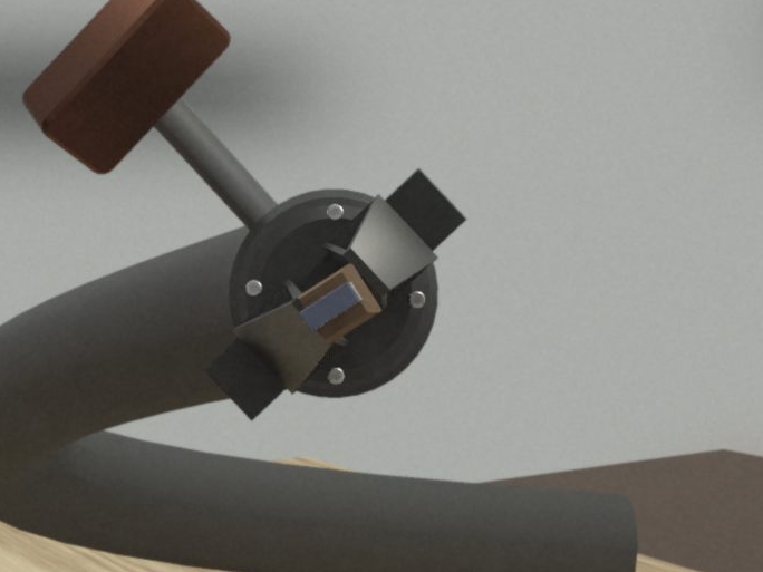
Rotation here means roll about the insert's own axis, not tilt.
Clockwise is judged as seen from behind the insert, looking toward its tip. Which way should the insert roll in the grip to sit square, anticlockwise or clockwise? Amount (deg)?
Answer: Clockwise, 11 degrees

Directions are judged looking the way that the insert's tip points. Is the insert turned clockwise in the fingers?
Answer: No

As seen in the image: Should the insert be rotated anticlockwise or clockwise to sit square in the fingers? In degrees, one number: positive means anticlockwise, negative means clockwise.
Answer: 11
